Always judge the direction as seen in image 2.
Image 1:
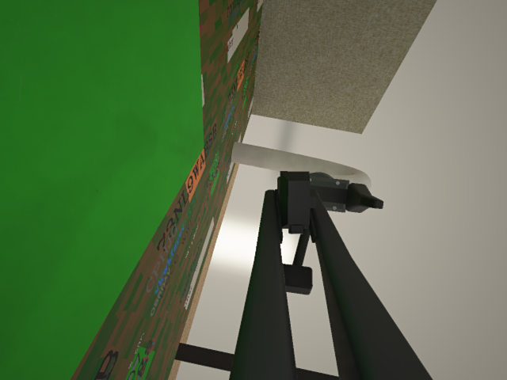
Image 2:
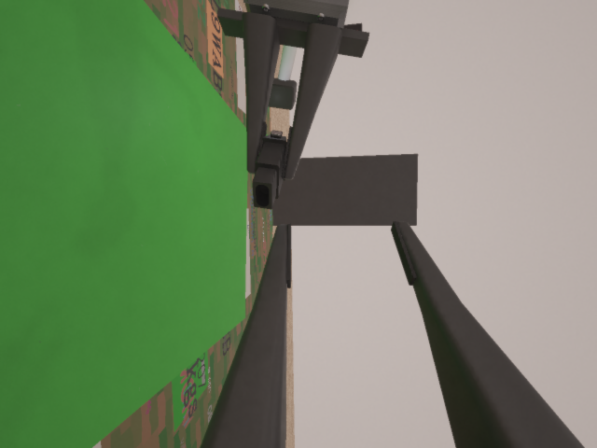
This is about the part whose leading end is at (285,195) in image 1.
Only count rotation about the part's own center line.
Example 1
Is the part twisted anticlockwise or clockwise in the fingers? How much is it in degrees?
2° anticlockwise

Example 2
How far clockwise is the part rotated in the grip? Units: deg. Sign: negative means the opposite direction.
-2
